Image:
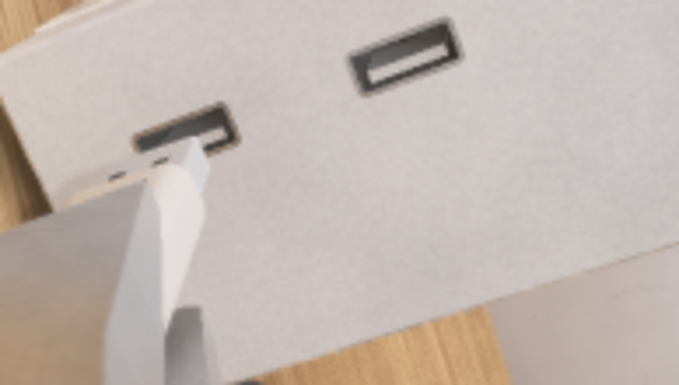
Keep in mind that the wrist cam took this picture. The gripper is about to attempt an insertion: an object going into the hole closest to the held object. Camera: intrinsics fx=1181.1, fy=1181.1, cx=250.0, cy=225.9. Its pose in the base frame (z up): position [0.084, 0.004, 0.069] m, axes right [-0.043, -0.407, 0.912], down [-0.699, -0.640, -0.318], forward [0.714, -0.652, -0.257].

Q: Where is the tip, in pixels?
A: (156, 167)
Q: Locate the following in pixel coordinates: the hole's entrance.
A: (185, 140)
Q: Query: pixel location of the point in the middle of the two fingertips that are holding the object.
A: (110, 280)
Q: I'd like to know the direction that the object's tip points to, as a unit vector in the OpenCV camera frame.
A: [0.11, -0.42, 0.90]
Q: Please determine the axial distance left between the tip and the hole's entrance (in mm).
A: 13.7 mm
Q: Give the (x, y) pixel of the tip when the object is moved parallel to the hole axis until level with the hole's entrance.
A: (180, 135)
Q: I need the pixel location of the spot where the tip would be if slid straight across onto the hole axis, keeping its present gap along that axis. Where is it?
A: (162, 172)
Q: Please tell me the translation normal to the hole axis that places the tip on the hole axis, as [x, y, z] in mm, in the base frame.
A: [-0.3, -0.7, 0.4]
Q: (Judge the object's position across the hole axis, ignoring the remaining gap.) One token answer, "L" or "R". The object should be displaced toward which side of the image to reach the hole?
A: R
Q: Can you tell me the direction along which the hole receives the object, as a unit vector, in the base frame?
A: [0.89, -0.45, 0.00]
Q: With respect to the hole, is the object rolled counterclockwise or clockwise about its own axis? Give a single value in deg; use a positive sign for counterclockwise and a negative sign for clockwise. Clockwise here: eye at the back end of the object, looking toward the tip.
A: -2
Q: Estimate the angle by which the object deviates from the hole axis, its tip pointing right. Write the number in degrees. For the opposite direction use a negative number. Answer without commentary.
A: -2
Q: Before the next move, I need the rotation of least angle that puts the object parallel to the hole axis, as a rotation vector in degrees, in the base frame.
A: [0, 0, -5]
